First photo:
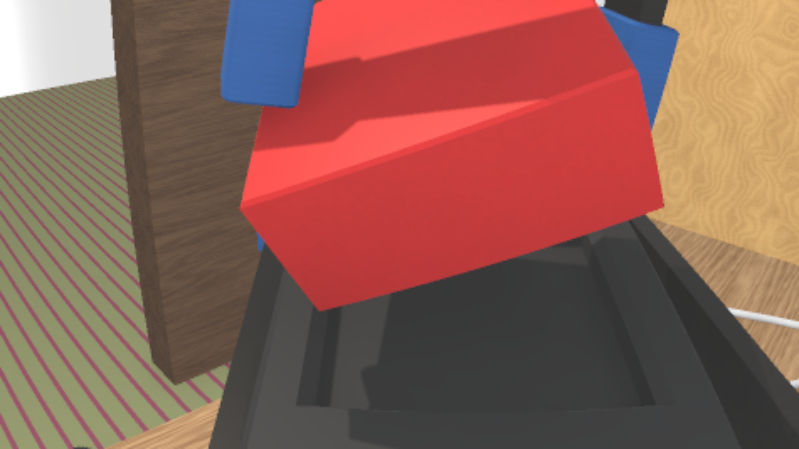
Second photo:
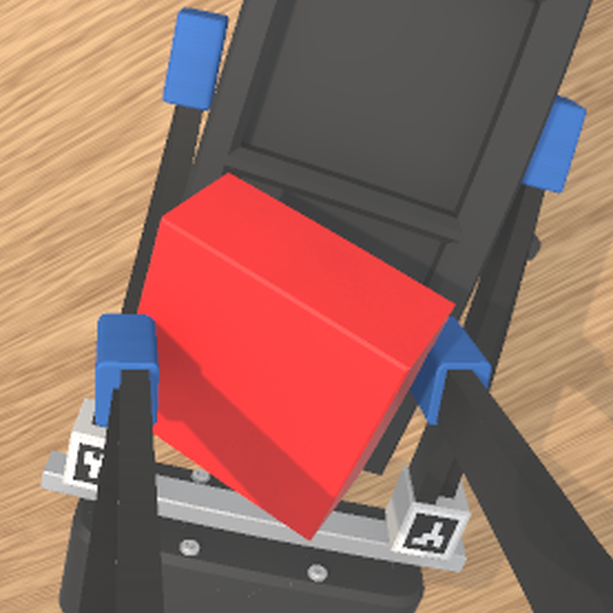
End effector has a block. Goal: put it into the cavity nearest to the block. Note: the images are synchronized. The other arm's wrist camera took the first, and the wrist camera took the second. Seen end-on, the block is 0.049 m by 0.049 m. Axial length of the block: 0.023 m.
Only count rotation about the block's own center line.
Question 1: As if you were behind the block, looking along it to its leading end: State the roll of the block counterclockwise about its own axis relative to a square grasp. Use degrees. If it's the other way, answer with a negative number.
-11
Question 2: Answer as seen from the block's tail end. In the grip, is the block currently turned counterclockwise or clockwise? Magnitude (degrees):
clockwise, 11 degrees
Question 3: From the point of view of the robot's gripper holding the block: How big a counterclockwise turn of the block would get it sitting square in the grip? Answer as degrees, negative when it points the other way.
11
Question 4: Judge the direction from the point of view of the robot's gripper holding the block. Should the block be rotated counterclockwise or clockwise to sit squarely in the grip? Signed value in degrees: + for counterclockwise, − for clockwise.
11
